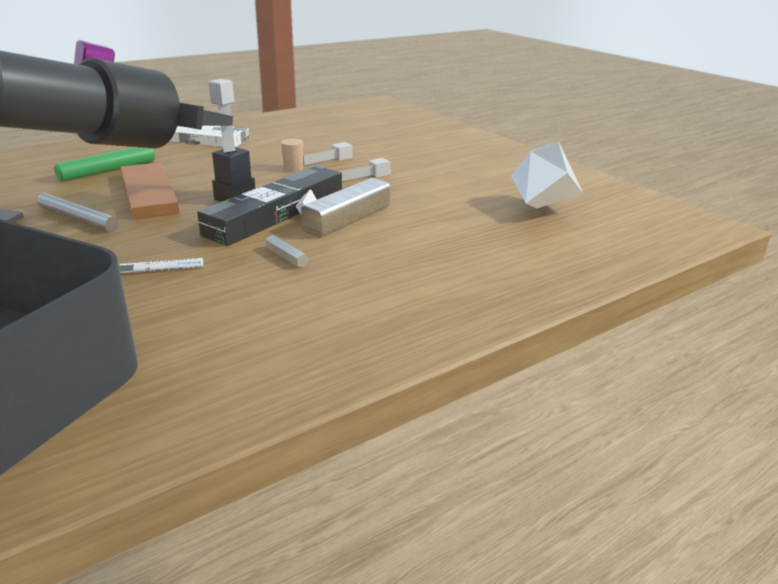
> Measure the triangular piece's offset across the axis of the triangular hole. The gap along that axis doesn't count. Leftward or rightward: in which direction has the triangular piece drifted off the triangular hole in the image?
Leftward

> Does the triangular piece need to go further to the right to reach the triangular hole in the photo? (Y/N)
Y

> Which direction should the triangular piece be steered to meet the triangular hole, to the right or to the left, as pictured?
It should be steered to the right.
